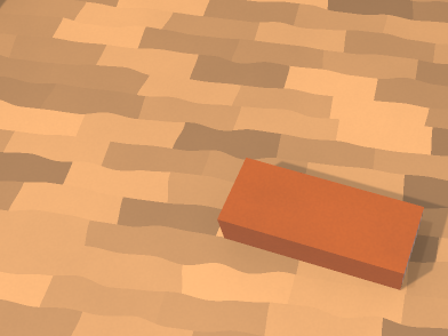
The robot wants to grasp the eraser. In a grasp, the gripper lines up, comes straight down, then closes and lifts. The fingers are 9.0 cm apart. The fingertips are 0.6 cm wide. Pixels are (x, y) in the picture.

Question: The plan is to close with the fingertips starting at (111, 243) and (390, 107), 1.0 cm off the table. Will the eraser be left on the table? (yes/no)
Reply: yes
